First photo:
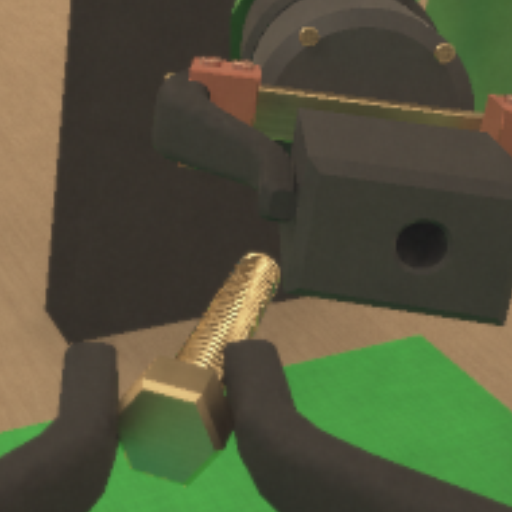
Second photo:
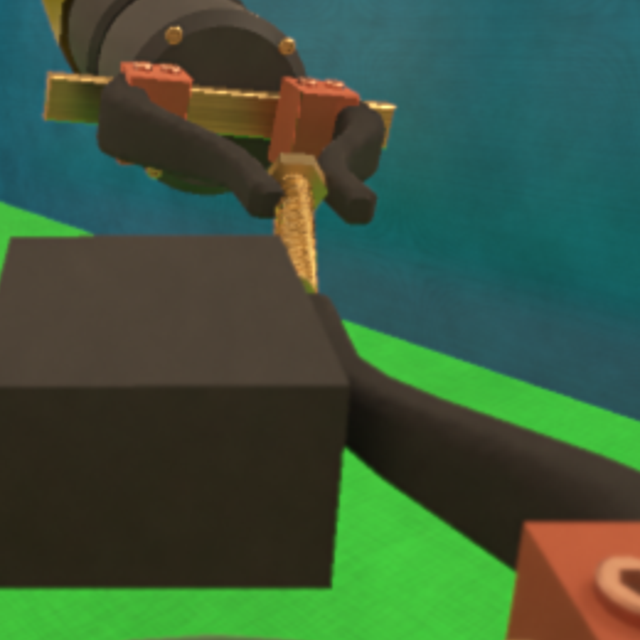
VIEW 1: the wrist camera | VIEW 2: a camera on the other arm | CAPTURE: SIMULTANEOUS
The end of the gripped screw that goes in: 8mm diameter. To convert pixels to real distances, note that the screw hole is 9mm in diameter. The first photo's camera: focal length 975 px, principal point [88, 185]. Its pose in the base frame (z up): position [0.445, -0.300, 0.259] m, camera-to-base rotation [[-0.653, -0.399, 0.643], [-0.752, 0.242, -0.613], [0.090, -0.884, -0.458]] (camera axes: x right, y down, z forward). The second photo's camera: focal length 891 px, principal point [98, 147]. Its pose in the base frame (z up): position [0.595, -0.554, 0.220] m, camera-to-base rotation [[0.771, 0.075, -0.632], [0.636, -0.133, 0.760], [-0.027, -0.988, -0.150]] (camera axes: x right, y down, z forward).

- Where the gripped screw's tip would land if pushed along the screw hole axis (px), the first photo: [258, 247]
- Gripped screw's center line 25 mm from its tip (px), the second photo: [294, 235]
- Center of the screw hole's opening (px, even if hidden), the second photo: [128, 308]
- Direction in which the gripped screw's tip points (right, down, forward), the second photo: [-0.21, 0.31, -0.93]
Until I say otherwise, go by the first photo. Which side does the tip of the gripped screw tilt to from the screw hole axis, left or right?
Right
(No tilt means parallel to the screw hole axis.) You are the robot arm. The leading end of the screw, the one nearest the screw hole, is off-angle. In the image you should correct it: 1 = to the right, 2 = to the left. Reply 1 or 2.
2
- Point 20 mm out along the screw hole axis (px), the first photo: [443, 291]
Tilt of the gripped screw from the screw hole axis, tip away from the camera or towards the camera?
Away
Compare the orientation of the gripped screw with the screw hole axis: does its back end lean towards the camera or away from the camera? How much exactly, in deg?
5° towards
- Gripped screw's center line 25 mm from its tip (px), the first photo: [225, 330]
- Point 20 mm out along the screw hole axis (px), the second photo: [125, 253]
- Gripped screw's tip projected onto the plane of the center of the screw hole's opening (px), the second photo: [311, 333]
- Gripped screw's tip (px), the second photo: [293, 293]
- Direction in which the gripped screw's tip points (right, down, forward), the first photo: [0.35, -0.25, 0.90]
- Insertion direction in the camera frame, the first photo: [0.16, -0.29, 0.94]
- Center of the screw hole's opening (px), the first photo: [422, 247]
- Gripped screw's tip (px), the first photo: [258, 274]
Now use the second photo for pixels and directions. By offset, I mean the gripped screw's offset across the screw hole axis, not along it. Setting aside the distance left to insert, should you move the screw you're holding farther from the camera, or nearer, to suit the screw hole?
Nearer
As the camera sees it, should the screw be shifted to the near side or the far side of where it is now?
the near side
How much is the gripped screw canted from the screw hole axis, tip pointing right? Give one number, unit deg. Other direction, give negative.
-11
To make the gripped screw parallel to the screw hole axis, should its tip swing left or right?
Right
